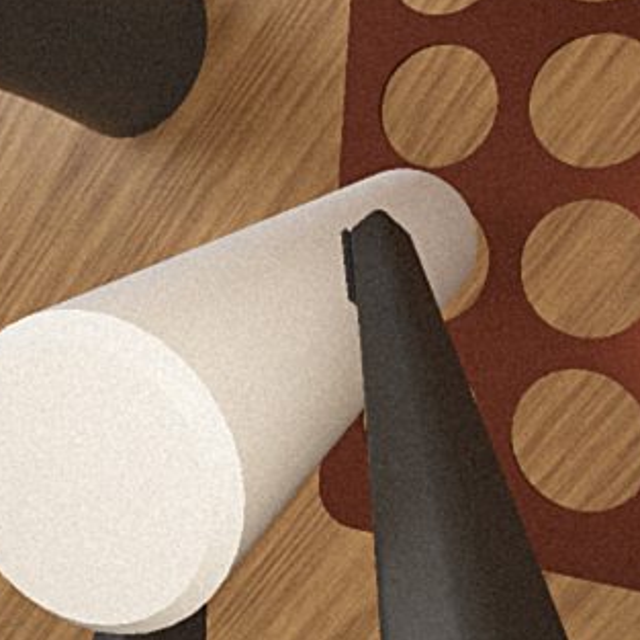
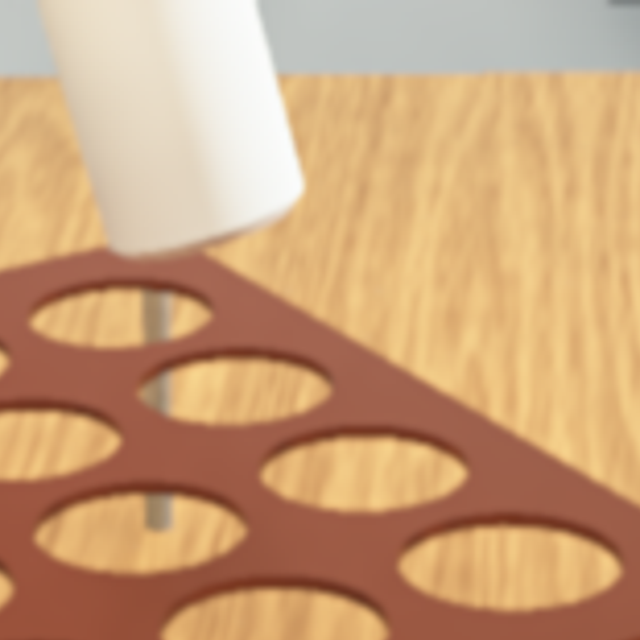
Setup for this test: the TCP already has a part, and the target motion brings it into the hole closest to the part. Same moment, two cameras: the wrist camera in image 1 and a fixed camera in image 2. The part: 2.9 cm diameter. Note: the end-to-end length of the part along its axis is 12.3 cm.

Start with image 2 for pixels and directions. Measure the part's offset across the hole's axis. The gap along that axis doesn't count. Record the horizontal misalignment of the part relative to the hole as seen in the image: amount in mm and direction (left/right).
3.8 mm left

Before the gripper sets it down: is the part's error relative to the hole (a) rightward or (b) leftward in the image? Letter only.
b

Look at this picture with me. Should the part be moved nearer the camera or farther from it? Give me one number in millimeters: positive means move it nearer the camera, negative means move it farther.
-5.9 mm

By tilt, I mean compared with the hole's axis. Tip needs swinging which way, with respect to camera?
Away from the camera.

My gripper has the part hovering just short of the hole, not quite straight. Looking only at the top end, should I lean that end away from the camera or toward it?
Toward the camera.

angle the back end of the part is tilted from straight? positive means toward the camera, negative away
-6°

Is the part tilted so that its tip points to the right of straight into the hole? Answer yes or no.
yes

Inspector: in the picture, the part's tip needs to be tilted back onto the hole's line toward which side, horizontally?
Left

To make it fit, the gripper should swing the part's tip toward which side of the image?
Left
